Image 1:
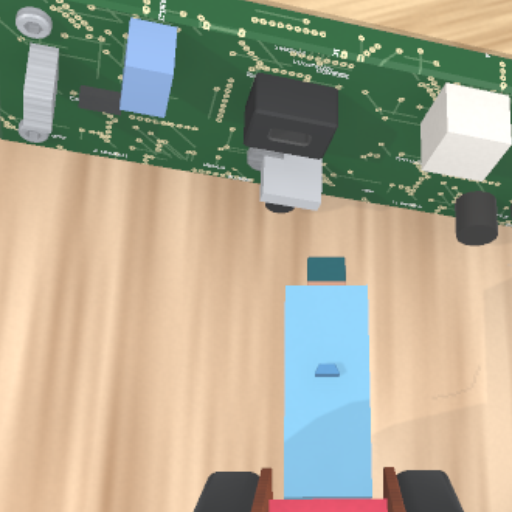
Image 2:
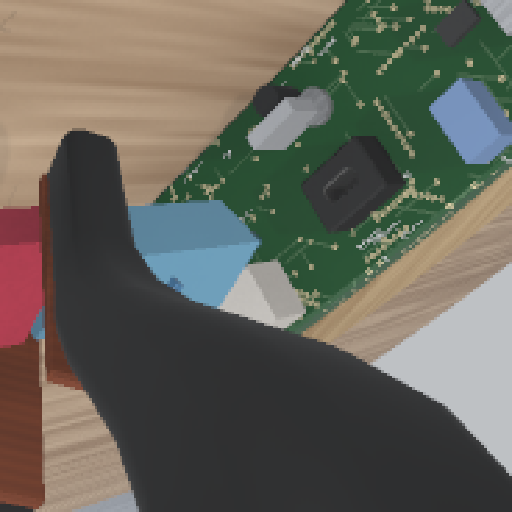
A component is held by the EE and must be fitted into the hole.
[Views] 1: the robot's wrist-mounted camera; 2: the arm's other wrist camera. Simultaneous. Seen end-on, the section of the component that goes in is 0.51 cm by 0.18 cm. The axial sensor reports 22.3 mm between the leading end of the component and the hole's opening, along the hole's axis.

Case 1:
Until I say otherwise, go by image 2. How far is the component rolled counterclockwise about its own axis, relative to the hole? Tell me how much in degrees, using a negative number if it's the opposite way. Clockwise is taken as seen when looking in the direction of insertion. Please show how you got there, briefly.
Across its tip, its midline runs from [245, 245] to [254, 254]
Matched to the hole, that would run from [246, 244] to [252, 256]
So it's rolled about 16° counterclockwise
So: 16

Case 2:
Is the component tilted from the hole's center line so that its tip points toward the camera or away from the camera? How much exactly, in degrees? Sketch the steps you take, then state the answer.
Tip at [249, 250]
30 mm back along its center line: [60, 274]
If it were straight, that would be at [67, 275]
The difference has a component of 7.1 px away from the camera
At about 6.36 px/mm, that's 7.1 / 6.36 = 1.1 mm
Its rear end leans asin(1.1 / 30) = 2° that way, so its tip points toward the camera
So: toward, 2°
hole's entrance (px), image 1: [289, 137]
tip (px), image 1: [326, 259]
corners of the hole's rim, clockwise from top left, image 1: [272, 128], [311, 136], [306, 145], [268, 138]
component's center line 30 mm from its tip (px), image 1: [327, 479]
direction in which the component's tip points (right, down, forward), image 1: [-0.01, -0.95, 0.30]
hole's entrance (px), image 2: [340, 185]
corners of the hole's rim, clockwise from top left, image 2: [323, 190], [349, 166], [358, 180], [331, 204]
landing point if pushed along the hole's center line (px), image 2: [342, 235]
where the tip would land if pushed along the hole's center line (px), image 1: [328, 118]
